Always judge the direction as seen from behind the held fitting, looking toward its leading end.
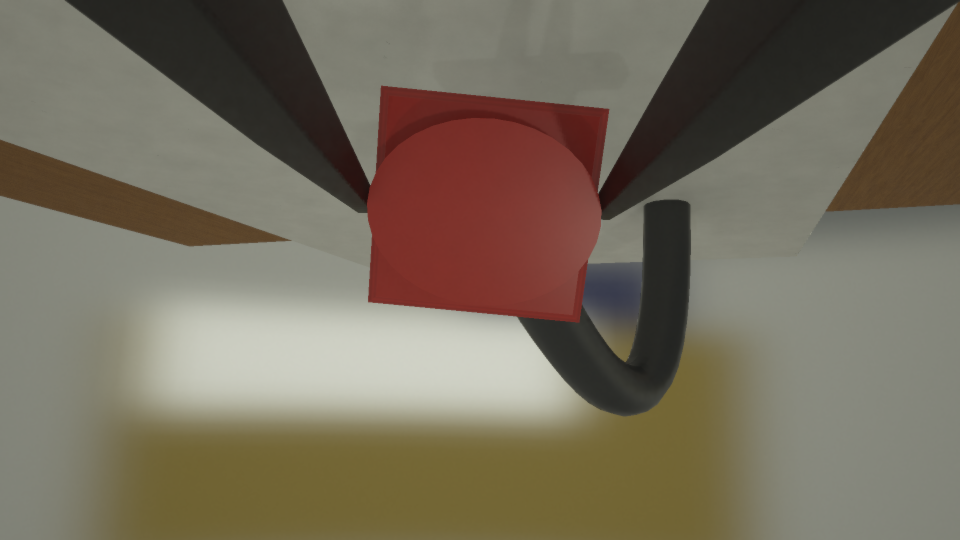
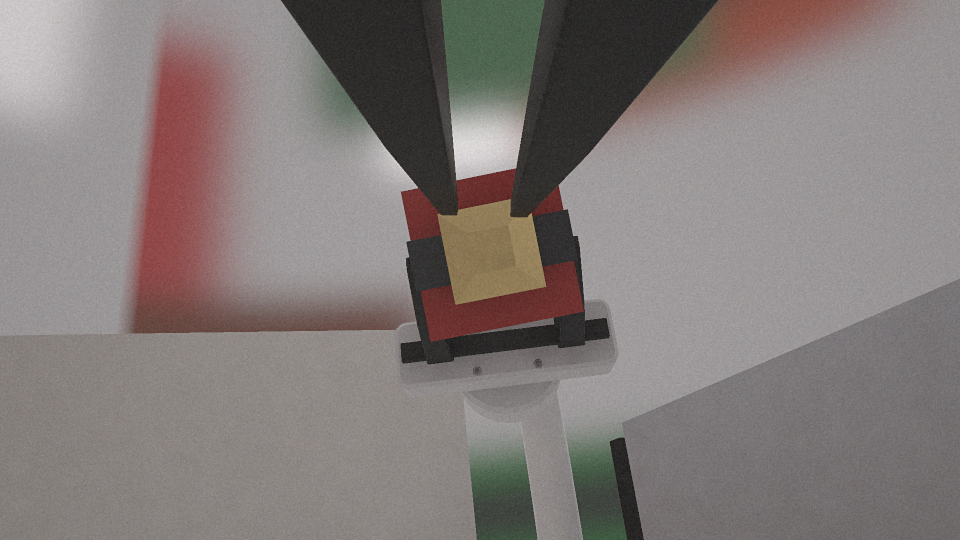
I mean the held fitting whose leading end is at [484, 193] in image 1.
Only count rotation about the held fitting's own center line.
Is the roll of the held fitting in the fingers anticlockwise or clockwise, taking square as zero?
Clockwise

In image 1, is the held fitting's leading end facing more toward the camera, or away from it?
Away

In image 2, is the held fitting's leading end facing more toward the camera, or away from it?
Toward

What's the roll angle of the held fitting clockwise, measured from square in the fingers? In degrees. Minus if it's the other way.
4
